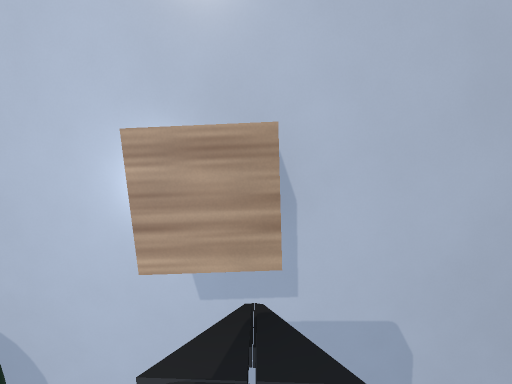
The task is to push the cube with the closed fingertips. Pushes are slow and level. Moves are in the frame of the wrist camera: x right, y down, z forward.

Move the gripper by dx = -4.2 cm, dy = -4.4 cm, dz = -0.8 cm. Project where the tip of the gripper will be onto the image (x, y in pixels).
[153, 214]

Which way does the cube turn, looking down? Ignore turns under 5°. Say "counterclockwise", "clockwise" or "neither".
clockwise

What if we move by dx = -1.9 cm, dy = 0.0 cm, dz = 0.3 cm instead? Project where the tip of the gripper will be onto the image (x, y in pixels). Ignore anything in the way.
[212, 308]

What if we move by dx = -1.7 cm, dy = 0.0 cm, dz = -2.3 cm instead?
[206, 337]
